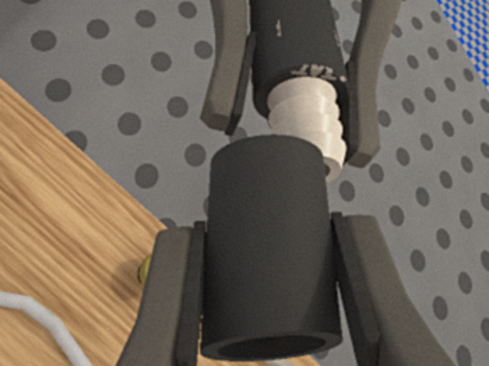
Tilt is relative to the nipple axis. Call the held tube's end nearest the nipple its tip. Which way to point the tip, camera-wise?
Away from the camera.
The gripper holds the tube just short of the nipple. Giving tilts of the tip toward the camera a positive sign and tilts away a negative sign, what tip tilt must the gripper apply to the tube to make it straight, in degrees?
-5°
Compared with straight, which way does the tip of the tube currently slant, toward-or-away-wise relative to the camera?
Toward the camera
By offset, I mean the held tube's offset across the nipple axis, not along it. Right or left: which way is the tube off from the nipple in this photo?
It's off to the left.
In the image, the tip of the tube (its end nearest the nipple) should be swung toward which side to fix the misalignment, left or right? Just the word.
left
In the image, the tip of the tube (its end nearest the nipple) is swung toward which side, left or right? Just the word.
right
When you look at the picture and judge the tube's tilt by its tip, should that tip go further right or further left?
The tip should go further left.
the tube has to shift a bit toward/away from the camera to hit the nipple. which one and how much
away, 8.6 mm
